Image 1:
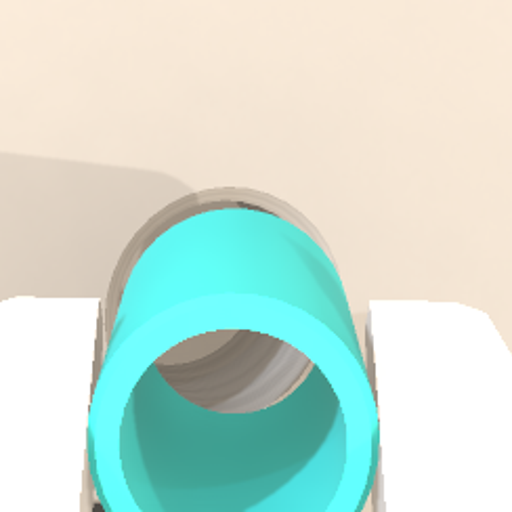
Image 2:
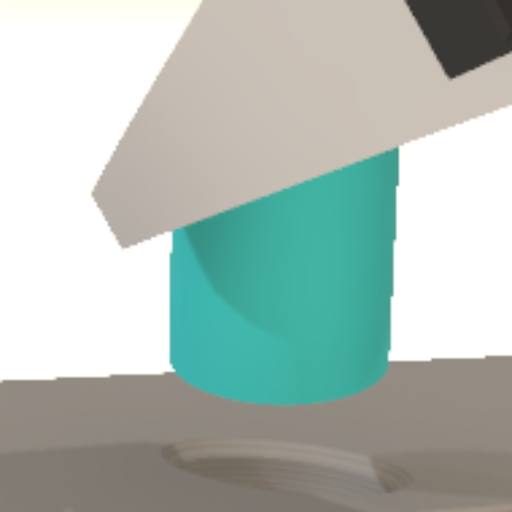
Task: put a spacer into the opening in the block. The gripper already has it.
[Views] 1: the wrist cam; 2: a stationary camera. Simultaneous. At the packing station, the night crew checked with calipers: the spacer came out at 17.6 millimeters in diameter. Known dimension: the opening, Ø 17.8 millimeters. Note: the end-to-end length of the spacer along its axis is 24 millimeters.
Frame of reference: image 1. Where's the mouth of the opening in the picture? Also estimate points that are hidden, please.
(226, 312)

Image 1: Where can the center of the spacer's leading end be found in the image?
(234, 323)

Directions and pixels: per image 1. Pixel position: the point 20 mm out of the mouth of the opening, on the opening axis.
(297, 367)

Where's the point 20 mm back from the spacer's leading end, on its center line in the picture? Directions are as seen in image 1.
(233, 421)

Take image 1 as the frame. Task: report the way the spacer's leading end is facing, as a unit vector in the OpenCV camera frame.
[0.00, 0.01, 1.00]

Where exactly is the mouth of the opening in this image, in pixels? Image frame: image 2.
(286, 466)

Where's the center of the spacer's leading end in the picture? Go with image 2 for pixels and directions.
(278, 357)

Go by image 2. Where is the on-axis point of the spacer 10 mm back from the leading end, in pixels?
(282, 240)

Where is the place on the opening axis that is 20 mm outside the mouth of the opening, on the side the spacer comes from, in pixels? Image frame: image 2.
(316, 218)

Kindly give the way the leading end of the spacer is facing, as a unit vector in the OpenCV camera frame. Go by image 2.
[0.00, 0.86, 0.51]

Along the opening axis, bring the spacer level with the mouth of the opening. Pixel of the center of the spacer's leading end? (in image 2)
(266, 465)

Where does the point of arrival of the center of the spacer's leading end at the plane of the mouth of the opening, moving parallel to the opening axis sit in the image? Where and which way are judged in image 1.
(207, 302)

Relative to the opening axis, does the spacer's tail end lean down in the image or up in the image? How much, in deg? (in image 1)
down, 5.4°

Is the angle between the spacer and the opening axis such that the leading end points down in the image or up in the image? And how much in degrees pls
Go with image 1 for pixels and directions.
up, 5.4°

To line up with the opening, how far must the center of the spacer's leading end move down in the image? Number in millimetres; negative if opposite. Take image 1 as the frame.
1

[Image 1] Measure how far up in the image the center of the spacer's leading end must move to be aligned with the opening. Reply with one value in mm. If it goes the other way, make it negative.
-1

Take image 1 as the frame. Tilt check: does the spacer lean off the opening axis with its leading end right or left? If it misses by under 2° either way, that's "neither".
right

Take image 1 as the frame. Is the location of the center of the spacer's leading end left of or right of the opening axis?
left

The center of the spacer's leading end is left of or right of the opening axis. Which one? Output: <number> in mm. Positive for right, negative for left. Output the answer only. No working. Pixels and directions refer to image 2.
-2
